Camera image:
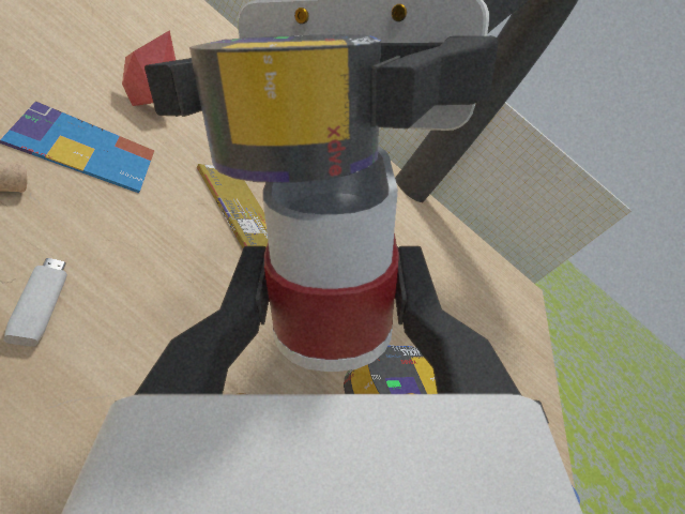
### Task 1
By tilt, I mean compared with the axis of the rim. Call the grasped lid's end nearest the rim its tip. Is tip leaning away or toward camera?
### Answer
toward
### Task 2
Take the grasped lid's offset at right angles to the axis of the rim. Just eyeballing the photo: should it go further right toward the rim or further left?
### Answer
It should go further right.
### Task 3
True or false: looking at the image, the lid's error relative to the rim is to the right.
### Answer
False
